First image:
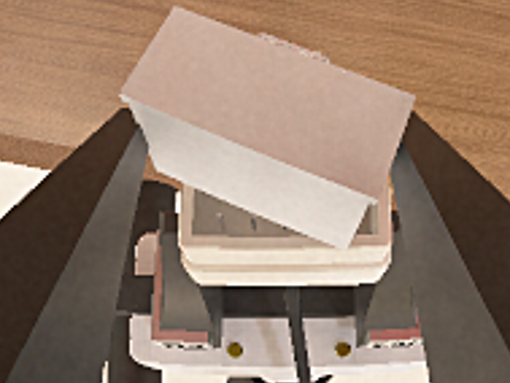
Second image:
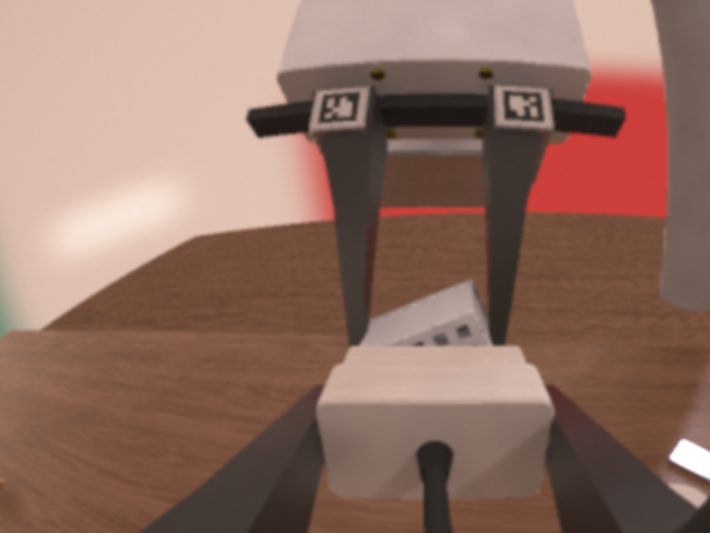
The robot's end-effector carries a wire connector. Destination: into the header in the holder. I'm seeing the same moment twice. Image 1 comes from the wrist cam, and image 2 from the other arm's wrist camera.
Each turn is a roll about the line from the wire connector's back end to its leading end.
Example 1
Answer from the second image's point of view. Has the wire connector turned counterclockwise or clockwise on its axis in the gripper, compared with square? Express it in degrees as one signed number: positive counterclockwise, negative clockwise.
23.4
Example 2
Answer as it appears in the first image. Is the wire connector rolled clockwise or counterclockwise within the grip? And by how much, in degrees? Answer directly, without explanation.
23.4° clockwise
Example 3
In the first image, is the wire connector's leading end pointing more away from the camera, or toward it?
Away
